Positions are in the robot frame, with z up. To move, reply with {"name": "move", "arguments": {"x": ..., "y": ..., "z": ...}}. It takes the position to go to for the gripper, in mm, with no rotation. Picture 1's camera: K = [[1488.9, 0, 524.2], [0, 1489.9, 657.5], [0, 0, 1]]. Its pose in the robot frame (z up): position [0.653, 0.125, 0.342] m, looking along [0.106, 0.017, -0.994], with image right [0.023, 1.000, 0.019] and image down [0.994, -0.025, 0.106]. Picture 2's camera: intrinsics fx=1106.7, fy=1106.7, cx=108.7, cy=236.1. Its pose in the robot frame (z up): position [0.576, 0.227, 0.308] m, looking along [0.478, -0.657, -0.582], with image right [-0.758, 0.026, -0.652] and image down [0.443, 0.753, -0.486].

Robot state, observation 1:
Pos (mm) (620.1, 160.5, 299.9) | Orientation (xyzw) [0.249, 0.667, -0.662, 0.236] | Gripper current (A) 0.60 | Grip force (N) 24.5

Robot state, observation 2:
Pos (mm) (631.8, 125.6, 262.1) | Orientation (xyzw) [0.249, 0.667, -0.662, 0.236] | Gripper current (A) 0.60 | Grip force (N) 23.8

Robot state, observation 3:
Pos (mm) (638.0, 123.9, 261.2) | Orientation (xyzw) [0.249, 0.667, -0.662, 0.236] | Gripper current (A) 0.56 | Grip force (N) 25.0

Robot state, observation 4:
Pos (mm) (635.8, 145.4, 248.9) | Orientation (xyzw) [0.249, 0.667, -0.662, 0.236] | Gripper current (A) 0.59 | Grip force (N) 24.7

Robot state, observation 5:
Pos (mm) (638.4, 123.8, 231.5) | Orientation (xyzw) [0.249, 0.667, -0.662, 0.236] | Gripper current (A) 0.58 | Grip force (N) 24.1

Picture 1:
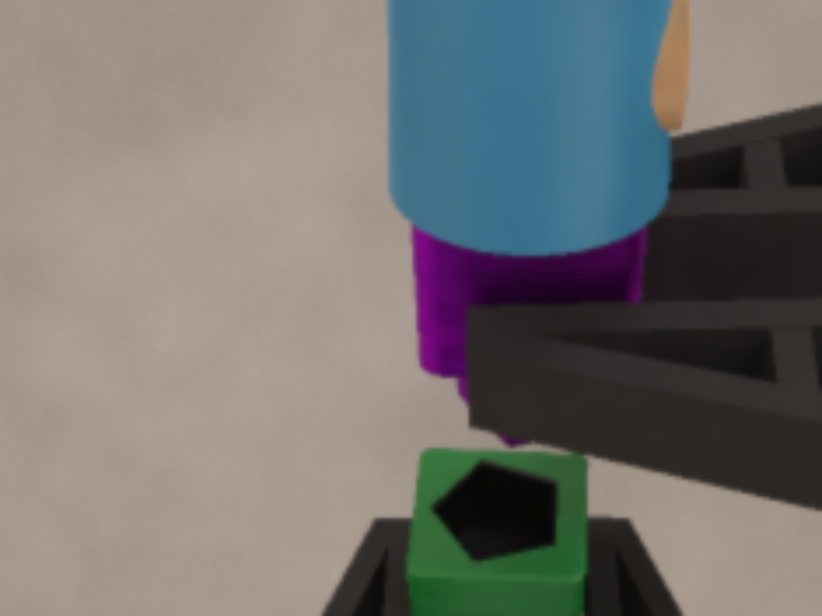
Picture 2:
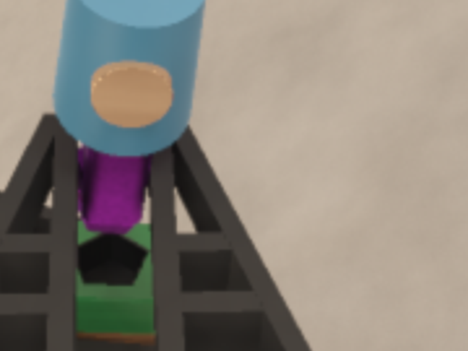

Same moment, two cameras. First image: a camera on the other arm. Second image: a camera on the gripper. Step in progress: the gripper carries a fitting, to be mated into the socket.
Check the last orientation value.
[0.249, 0.667, -0.662, 0.236]

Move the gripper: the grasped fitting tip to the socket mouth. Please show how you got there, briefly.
Now at (638.4, 123.8, 231.5)
Move by (7.6, -2.2, -9.5)
x: 638.4 + 7.6 = 646.0
y: 123.8 - 2.2 = 121.6
z: 231.5 - 9.5 = 222.0
=> {"name": "move", "arguments": {"x": 646.0, "y": 121.6, "z": 222.0}}

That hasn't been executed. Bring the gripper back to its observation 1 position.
{"name": "move", "arguments": {"x": 620.1, "y": 160.5, "z": 299.9}}

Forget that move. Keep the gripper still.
{"name": "move", "arguments": {"x": 638.4, "y": 123.8, "z": 231.5}}
